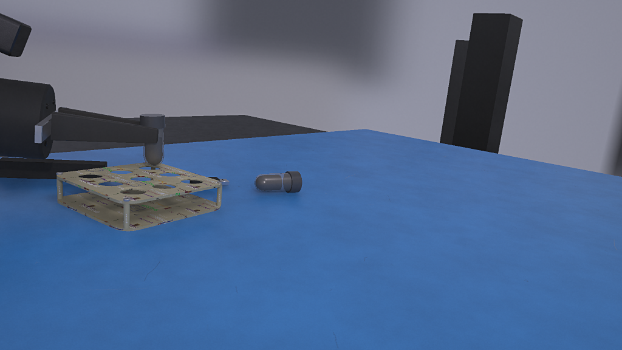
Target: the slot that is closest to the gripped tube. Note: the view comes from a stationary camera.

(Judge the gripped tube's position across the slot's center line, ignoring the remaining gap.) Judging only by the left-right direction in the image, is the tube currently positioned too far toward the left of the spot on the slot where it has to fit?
No
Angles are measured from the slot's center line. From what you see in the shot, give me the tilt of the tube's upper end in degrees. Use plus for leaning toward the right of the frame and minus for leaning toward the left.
-3°
